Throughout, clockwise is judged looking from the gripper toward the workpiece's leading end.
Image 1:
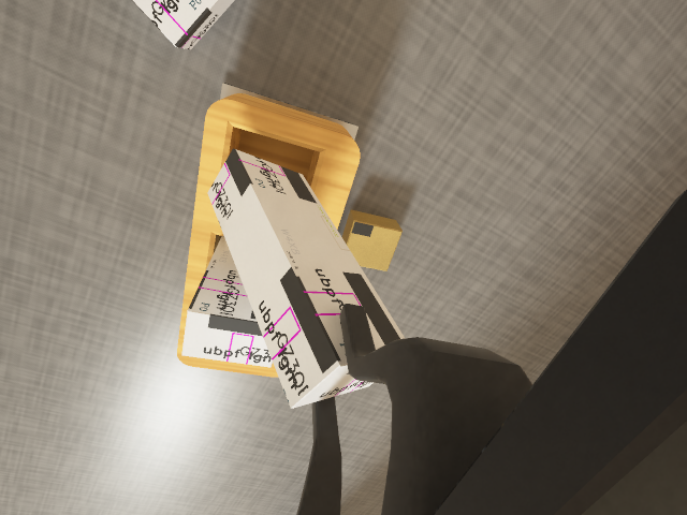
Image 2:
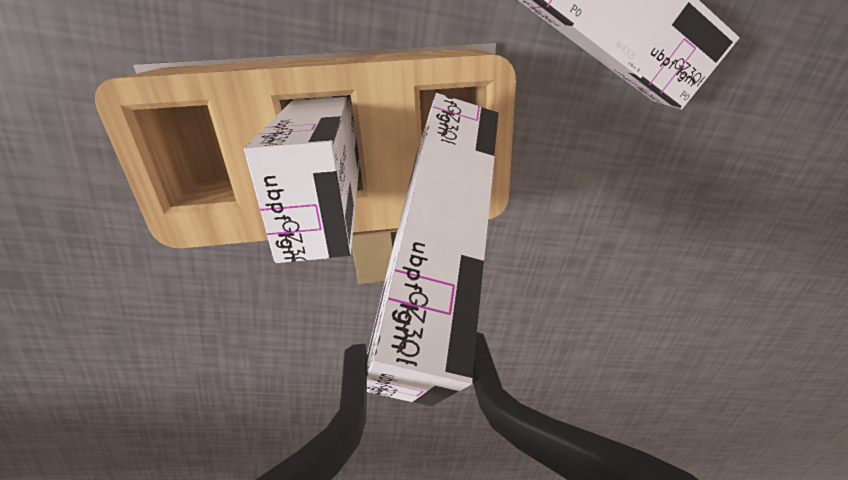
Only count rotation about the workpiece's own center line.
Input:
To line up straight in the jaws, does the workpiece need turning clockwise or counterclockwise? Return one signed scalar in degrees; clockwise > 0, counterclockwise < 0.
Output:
-13

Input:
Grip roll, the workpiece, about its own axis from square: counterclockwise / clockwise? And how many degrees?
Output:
clockwise, 13°
